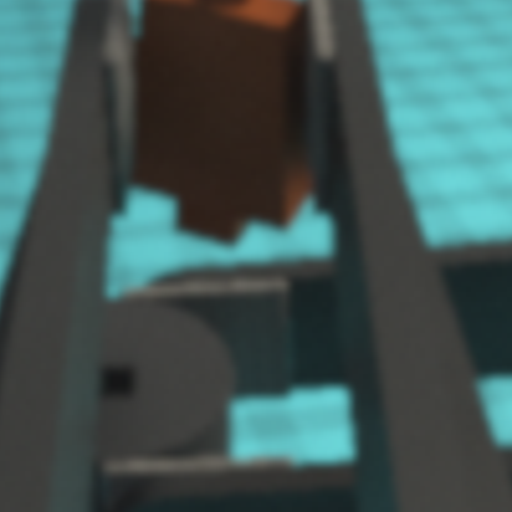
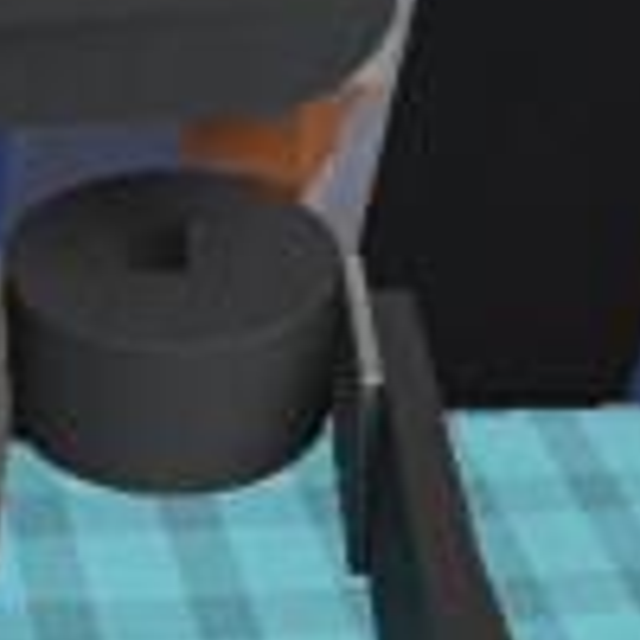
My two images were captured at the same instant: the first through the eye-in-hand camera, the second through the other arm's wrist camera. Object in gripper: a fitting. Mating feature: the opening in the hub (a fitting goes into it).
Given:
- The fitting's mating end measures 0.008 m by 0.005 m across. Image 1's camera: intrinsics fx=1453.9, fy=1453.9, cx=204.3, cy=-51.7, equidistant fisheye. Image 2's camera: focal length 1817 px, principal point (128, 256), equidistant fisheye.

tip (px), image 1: (212, 230)
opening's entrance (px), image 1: (99, 381)
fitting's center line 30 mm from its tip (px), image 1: (222, 8)
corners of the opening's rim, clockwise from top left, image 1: (65, 366), (135, 366), (134, 397), (61, 397)
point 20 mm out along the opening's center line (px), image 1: (89, 250)
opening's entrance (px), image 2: (155, 245)
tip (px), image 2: (286, 172)
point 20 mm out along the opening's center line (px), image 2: (155, 42)
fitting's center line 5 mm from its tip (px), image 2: (289, 118)
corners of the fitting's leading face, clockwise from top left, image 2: (275, 142), (333, 155), (298, 204), (238, 190)
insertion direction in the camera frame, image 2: [0.01, 0.85, 0.52]
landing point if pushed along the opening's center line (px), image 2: (280, 331)
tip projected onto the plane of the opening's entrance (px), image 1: (214, 326)
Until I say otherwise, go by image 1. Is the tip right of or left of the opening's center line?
right
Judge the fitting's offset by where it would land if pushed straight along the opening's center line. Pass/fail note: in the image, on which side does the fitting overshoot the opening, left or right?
Right
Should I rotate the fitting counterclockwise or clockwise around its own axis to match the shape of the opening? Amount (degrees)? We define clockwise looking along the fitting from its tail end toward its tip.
counterclockwise, 24 deg
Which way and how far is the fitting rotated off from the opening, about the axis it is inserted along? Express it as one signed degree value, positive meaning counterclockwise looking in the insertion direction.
-24°
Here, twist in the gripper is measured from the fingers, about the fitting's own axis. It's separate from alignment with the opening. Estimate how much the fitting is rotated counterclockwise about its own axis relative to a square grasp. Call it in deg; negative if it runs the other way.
-24
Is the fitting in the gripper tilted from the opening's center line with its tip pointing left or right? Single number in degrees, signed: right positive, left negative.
-3
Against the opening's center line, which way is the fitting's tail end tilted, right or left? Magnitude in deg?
right, 3 deg
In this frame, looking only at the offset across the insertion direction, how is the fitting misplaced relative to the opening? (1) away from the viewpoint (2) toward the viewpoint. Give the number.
1
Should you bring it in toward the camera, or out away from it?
In toward the camera
